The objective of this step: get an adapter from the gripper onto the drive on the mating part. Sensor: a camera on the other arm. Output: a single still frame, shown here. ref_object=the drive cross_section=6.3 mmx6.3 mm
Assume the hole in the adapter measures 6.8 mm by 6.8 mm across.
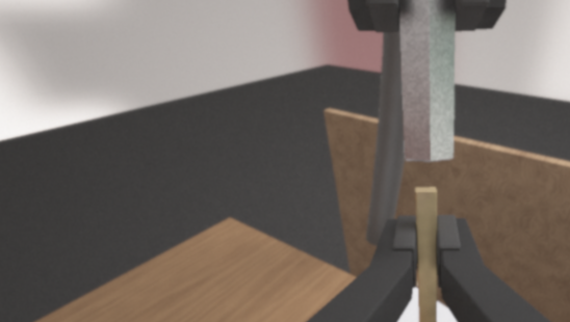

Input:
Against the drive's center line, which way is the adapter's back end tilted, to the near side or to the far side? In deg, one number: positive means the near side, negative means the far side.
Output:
0
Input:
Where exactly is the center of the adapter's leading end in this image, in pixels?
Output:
(427, 157)
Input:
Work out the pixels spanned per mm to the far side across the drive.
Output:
0.8
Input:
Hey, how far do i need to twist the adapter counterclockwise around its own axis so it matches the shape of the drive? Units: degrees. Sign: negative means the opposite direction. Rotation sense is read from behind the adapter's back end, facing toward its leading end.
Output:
-2
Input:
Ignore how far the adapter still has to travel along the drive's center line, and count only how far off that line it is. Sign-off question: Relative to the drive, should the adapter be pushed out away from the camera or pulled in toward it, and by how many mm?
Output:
Out away from the camera, 11.7 mm
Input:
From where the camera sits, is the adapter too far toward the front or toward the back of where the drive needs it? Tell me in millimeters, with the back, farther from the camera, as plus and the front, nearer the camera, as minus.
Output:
-11.7 mm
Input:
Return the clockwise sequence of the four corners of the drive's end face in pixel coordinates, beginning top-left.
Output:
(415, 187), (435, 187), (436, 191), (415, 192)
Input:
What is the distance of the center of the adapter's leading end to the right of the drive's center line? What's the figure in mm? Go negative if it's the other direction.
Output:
0.7
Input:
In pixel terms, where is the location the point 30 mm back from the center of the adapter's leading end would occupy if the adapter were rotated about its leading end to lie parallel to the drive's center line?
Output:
(426, 24)
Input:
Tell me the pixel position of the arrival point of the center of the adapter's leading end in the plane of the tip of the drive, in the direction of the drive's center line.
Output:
(428, 199)
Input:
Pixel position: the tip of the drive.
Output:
(425, 189)
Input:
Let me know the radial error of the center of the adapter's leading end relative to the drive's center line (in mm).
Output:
11.7 mm
